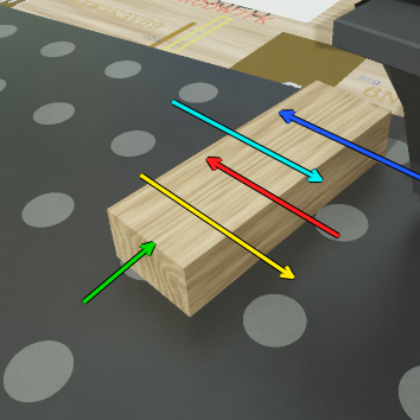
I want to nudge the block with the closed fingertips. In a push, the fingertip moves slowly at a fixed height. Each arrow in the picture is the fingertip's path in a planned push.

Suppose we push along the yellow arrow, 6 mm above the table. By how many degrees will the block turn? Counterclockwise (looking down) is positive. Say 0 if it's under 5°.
52
